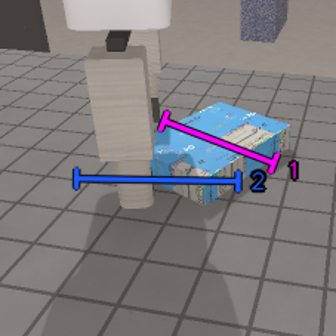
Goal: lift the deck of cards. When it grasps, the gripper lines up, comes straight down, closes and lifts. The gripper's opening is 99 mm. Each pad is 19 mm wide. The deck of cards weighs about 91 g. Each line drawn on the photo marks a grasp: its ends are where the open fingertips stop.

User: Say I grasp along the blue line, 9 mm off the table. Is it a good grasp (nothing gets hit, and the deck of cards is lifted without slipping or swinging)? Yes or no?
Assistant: No
